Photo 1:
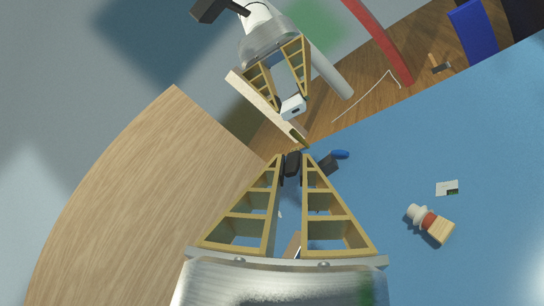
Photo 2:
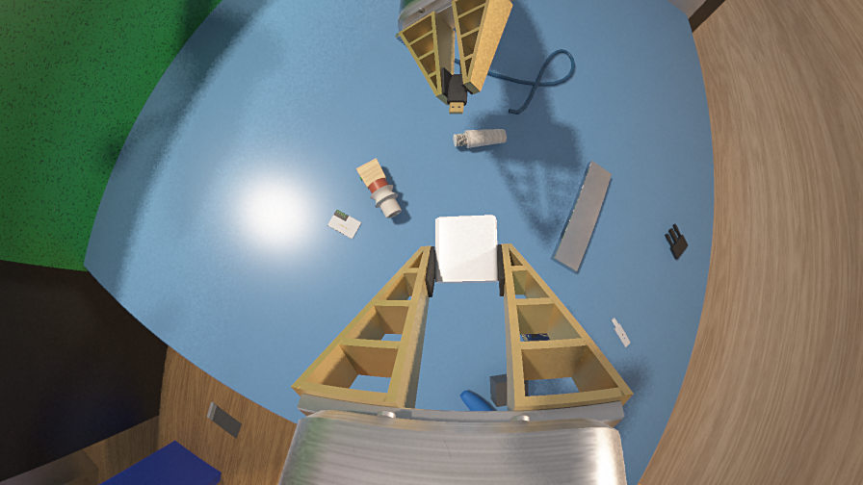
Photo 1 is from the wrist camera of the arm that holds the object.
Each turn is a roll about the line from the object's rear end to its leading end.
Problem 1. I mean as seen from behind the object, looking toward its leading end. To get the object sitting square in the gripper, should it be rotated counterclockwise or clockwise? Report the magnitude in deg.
26.8 degrees clockwise
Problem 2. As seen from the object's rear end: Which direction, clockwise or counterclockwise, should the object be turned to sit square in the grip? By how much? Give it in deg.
26.8 degrees clockwise
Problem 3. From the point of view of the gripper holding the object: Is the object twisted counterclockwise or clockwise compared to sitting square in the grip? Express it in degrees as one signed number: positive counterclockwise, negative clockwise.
26.8
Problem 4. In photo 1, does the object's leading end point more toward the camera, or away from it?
away
